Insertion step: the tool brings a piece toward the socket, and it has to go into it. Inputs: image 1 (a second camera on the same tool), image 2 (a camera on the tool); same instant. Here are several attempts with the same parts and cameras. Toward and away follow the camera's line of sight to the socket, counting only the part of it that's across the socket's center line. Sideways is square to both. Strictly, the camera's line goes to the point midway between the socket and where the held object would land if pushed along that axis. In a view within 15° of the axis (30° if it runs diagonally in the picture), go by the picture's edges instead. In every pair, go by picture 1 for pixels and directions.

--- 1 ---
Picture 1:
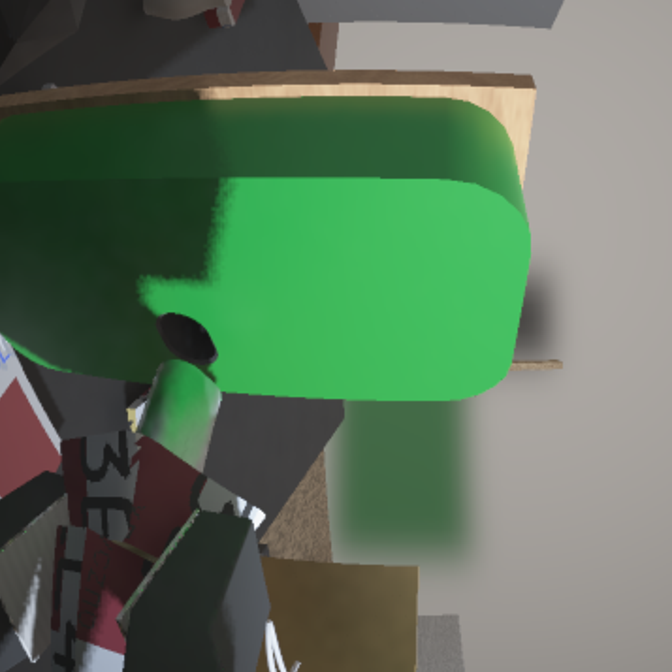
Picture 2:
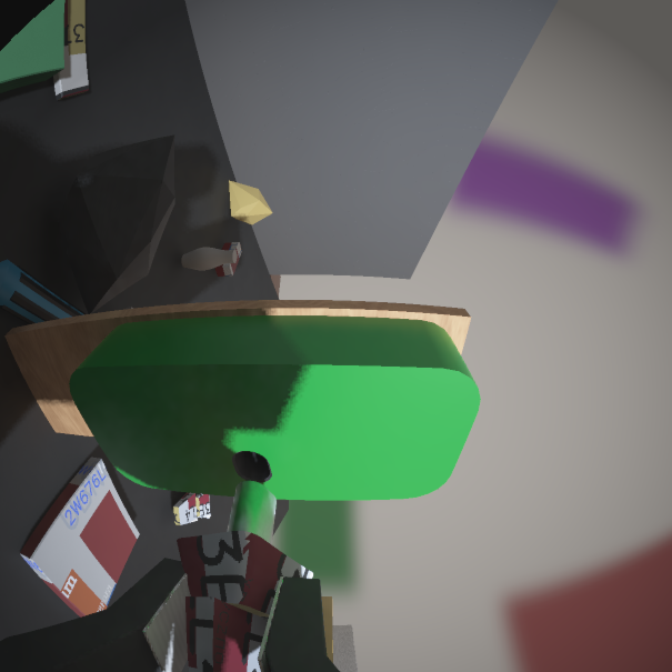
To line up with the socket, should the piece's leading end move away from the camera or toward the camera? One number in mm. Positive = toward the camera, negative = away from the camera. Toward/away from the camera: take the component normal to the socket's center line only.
1.4
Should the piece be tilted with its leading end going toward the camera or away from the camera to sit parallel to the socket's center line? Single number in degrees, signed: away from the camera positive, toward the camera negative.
-1.7
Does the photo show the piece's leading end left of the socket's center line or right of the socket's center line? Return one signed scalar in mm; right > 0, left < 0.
2.9

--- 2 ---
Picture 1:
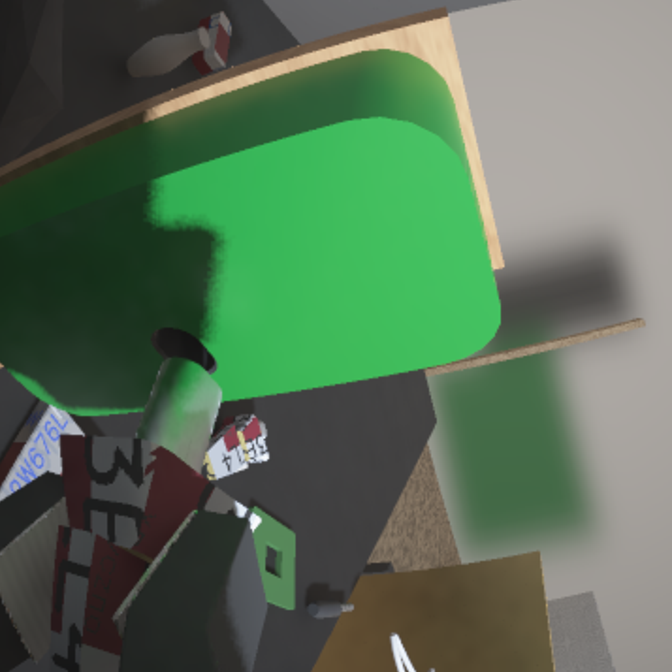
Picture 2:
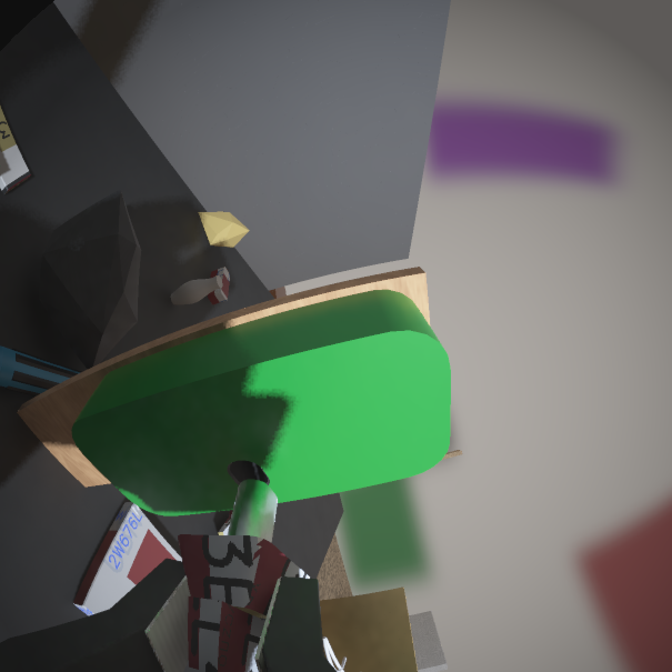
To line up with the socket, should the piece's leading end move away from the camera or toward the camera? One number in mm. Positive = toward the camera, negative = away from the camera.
-3.0
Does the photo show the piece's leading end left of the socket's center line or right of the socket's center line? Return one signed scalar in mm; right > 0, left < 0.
2.6

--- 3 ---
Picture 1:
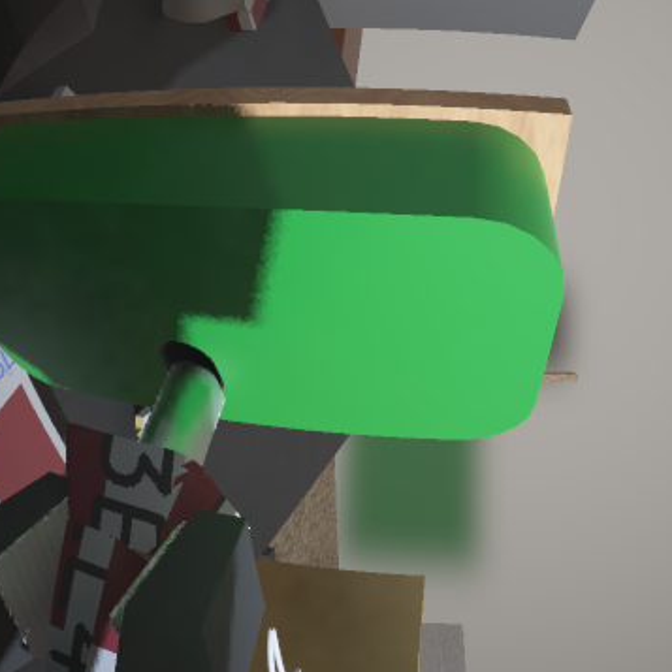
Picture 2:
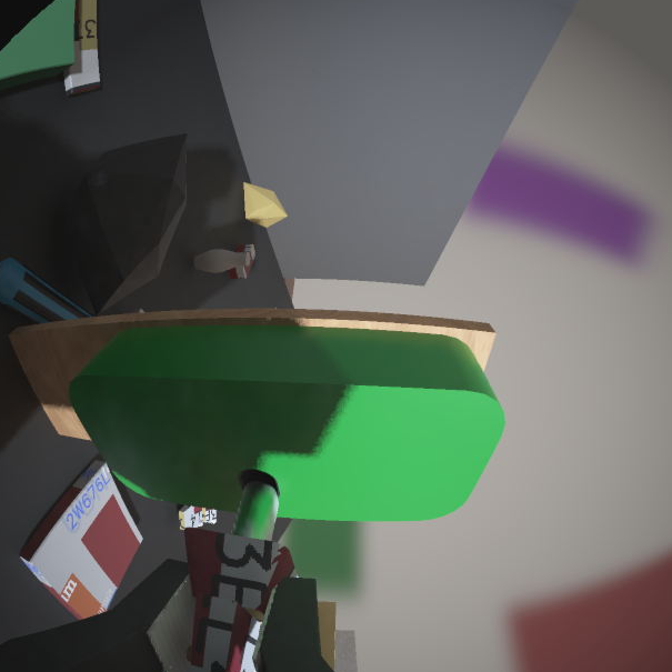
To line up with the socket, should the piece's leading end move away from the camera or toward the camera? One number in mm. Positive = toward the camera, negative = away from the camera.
2.8
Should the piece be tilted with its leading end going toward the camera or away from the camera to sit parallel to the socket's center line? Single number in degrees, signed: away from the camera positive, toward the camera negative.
-0.6
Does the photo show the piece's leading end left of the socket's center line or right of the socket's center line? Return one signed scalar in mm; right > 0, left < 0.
2.0

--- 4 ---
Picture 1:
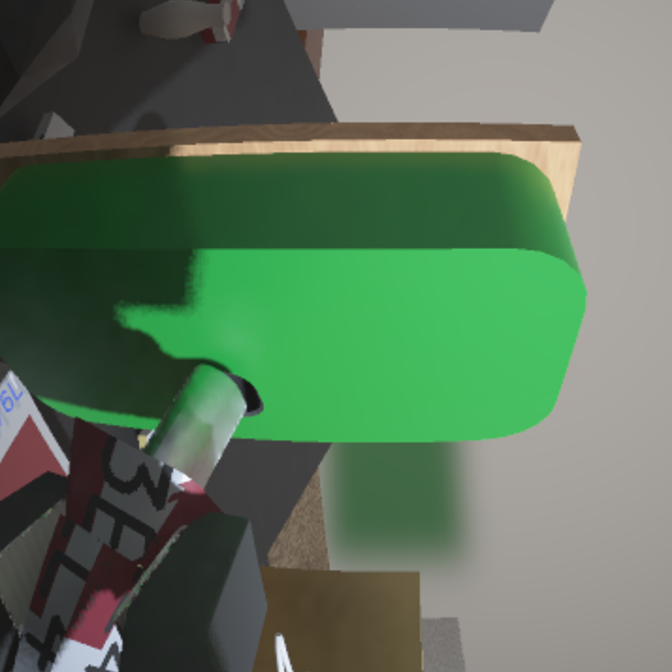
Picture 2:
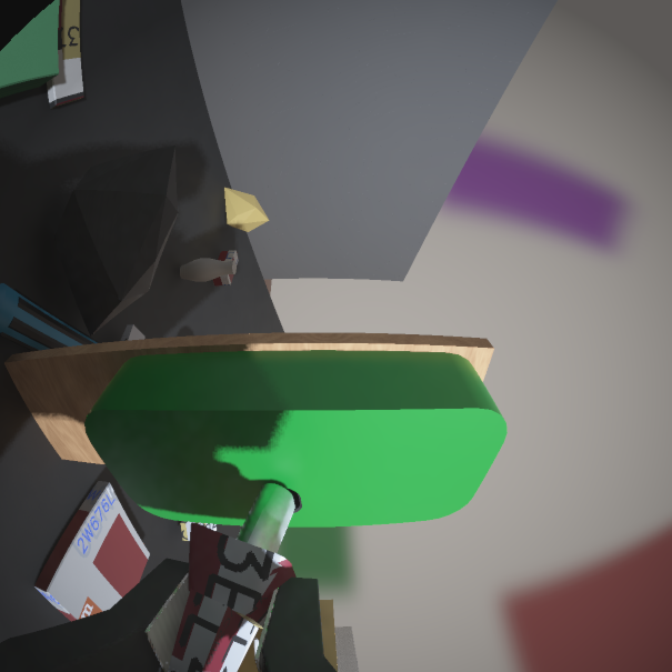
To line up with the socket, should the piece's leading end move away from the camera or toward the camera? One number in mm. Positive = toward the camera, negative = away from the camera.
-4.1
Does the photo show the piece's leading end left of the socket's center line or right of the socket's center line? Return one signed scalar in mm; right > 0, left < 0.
-2.0

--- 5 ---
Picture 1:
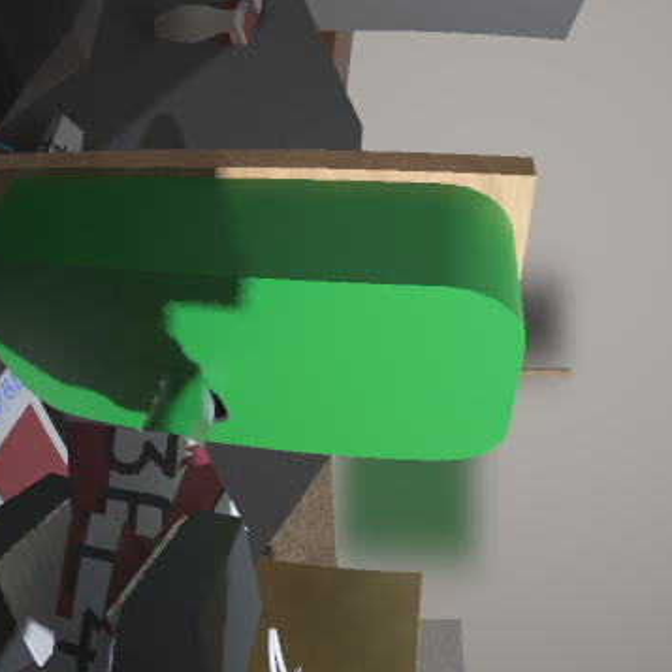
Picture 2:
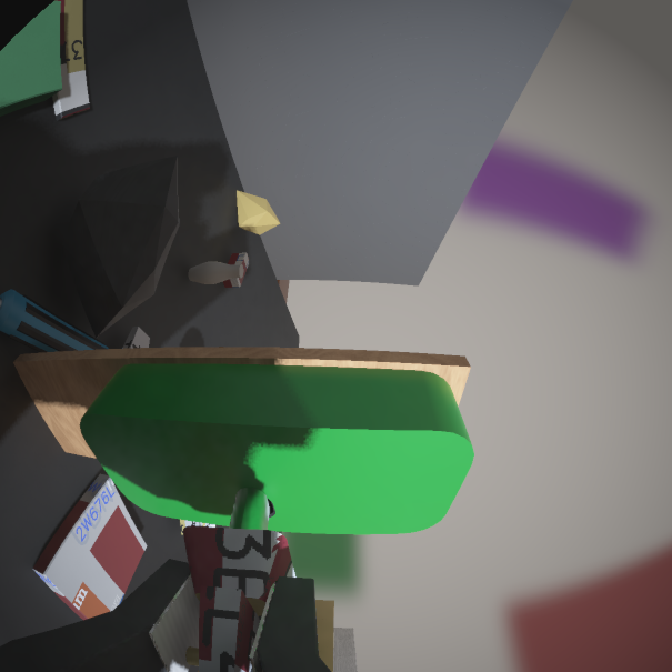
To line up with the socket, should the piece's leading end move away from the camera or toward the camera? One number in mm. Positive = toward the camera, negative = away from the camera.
-4.1
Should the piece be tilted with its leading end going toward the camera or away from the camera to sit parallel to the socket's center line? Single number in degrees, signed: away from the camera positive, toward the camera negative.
-10.6
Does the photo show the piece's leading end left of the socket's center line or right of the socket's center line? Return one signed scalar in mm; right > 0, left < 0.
-2.1

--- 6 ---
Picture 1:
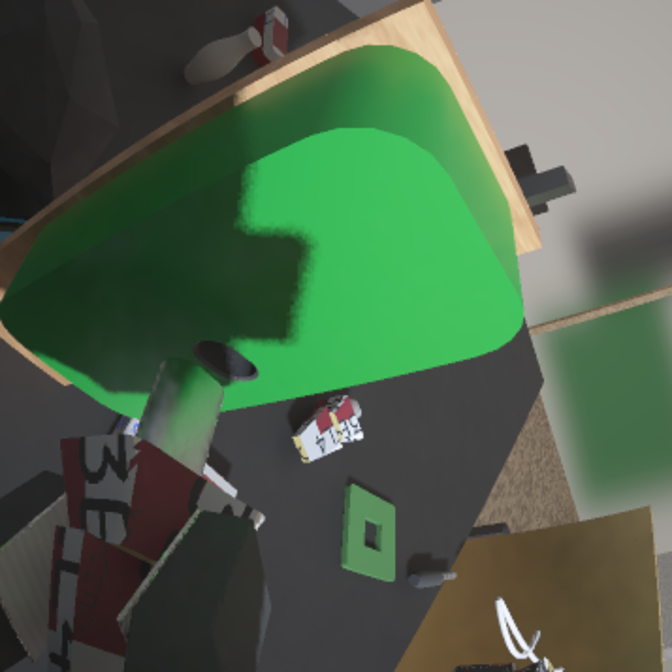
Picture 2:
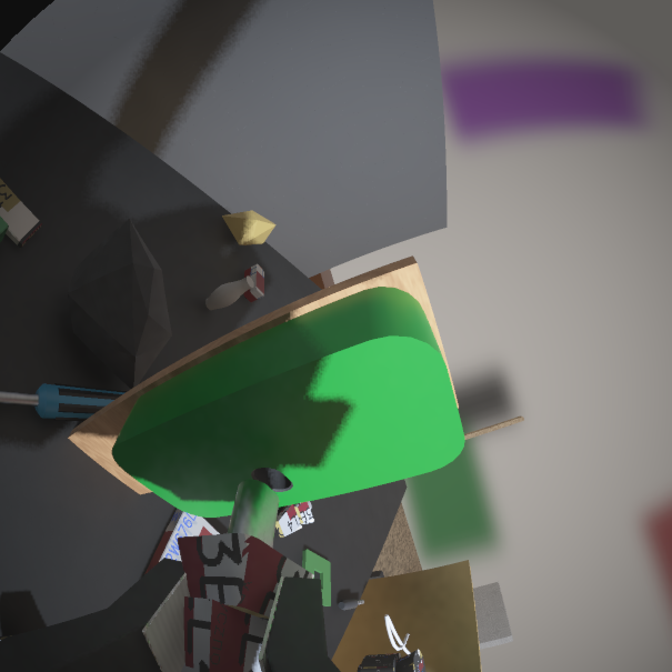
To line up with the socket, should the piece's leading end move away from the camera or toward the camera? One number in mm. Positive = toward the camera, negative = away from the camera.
-7.0
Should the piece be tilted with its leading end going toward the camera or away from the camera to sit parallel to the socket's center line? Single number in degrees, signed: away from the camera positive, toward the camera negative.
-2.7
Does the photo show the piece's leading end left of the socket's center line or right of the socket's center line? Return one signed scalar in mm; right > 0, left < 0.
-4.8
